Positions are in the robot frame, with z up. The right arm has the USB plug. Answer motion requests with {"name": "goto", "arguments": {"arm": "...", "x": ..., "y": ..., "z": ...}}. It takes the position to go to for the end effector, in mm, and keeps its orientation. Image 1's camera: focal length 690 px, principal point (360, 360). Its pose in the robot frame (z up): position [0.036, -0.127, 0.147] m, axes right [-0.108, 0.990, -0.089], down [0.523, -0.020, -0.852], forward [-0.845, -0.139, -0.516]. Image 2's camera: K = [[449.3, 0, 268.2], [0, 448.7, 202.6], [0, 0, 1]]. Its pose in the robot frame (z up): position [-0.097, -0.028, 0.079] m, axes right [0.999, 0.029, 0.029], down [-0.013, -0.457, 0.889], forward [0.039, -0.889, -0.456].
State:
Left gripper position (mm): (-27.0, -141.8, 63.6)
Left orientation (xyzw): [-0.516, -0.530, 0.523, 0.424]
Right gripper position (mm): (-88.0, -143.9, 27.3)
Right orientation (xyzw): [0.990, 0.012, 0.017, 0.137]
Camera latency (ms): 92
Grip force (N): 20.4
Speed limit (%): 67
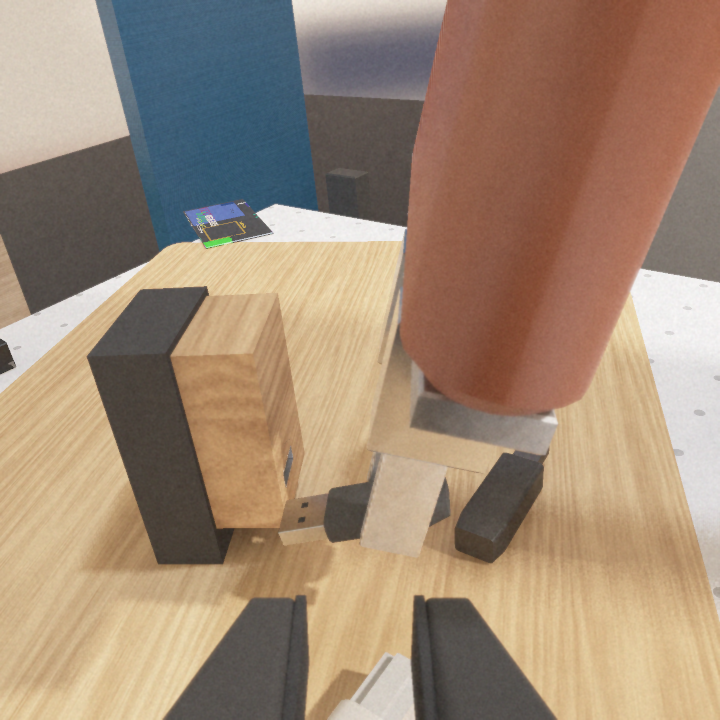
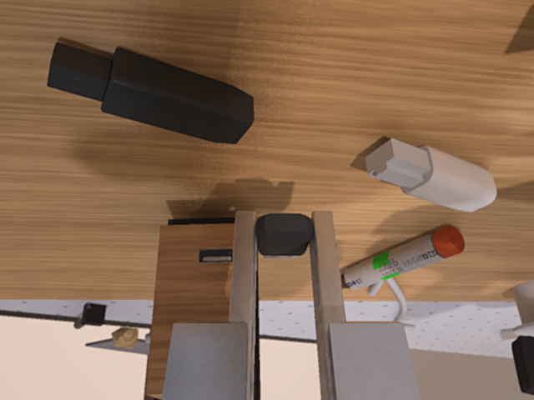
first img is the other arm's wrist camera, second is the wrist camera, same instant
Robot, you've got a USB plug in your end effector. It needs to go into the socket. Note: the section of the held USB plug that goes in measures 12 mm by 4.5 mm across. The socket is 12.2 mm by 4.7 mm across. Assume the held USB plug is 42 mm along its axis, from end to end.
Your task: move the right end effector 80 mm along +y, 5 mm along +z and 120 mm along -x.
{"name": "goto", "arguments": {"arm": "right", "x": -208.0, "y": -63.9, "z": 32.3}}
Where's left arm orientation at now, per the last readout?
[-0.516, -0.530, 0.523, 0.424]
